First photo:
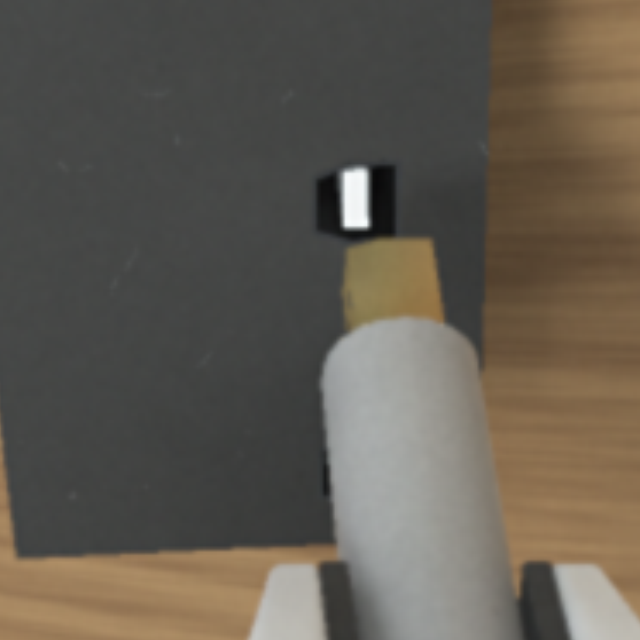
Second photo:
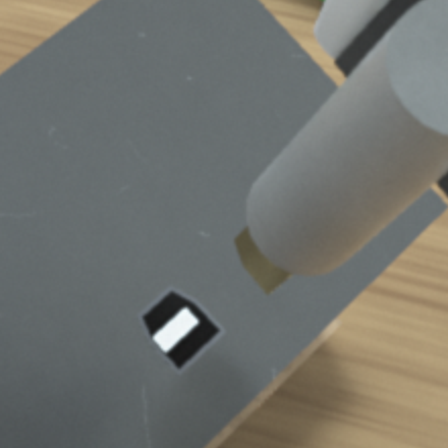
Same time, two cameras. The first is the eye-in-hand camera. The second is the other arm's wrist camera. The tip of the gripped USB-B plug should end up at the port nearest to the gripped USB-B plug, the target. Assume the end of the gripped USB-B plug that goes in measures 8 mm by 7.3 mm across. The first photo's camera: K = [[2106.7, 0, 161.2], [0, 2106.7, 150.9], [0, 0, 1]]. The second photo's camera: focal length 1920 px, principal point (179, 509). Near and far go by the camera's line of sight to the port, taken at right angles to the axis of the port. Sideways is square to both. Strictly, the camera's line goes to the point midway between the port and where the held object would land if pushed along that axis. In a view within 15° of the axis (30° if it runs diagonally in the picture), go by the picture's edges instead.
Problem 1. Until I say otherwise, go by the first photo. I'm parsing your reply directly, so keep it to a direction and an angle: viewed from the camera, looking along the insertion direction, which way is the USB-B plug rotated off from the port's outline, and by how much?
clockwise 3°
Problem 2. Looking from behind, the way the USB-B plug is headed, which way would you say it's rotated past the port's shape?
Clockwise.
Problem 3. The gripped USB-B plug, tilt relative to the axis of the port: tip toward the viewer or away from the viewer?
toward
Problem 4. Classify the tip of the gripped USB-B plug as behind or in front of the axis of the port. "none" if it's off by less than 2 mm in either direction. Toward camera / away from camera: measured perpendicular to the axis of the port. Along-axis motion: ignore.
in front
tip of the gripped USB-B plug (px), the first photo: (385, 268)
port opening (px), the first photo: (356, 203)
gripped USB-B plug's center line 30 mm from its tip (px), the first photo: (421, 545)
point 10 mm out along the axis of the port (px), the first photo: (365, 261)
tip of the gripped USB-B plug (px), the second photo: (270, 251)
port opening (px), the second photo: (178, 327)
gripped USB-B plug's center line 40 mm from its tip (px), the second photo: (406, 116)
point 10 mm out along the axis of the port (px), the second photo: (213, 292)
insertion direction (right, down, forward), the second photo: [-0.41, 0.32, 0.86]
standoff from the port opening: 17.6 mm
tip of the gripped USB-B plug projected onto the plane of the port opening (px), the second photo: (206, 314)
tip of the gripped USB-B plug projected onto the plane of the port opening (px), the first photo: (368, 165)
